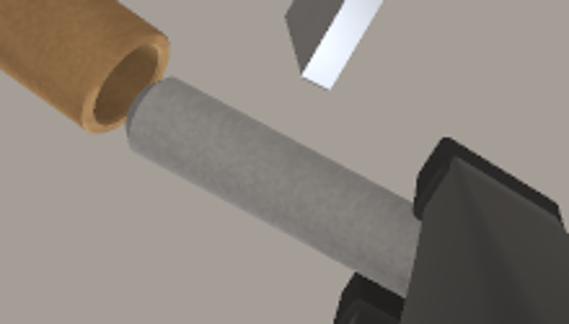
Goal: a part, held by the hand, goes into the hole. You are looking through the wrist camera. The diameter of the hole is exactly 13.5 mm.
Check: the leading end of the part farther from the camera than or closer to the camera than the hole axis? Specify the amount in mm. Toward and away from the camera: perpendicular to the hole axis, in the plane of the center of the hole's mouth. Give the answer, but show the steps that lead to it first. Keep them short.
Leading end at [144, 109], hole at [129, 84]
Gap along the axis ≈ 3.9 mm
Pushed straight in, it lands at [123, 94]
Its miss has a component of 1.1 px farther from the camera
Scale that way ≈ 2.92 px/mm
Offset = 1.1 / 2.92 = 0.4 mm
So: 0.4 mm farther

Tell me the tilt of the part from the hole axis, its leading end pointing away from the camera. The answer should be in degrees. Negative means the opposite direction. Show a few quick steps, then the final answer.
Leading end at [144, 109]
30 mm back along its center line: [321, 203]
If it were straight, that would be at [309, 226]
The difference has a component of 2.1 px closer to the camera
At about 1.36 px/mm, that's 2.1 / 1.36 = 1.5 mm
Its tail end leans asin(1.5 / 30) = 3° that way, so its leading end points farther from the camera
So: 3

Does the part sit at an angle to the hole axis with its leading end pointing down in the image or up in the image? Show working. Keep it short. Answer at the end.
Leading end at [144, 109]
30 mm back along its center line: [321, 203]
If it were straight, that would be at [309, 226]
The difference has a component of 25.3 px up in the image
At about 6.91 px/mm, that's 25.3 / 6.91 = 3.7 mm
Its tail end leans asin(3.7 / 30) = 7° that way, so its leading end points down in the image
So: down

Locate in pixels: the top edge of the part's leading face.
[159, 84]

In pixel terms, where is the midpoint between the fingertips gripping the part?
[448, 251]

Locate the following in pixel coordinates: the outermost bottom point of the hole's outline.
[100, 121]

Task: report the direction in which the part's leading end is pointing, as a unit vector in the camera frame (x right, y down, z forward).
[-0.88, -0.46, 0.07]

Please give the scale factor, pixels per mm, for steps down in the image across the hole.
6.8
